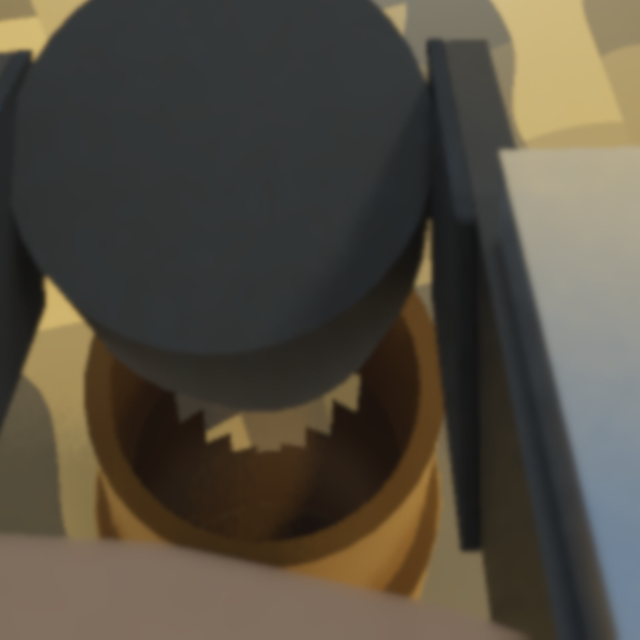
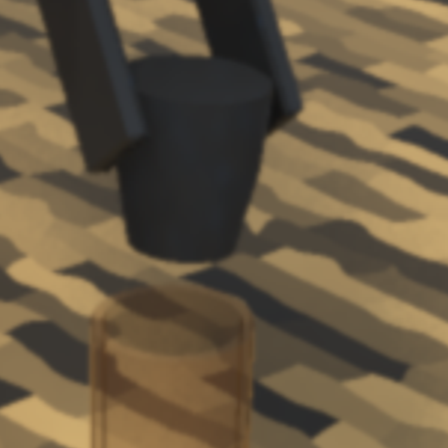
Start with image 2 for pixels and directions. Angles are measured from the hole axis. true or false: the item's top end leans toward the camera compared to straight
false
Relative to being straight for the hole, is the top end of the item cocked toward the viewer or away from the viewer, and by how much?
Away from the viewer, 4°
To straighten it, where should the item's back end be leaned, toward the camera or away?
It should be leaned toward the camera.
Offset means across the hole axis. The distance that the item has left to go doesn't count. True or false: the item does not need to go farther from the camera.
False
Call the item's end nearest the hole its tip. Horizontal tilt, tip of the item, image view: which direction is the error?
Left
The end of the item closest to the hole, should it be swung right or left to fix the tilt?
It should be swung right.
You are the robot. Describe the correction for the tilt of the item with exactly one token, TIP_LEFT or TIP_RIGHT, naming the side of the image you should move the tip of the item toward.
TIP_RIGHT
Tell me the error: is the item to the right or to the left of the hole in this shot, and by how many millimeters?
To the right, 1 millimeter
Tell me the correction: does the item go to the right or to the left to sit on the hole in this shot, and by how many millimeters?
To the left, 1 millimeter
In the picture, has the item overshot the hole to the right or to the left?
It has overshot to the right.
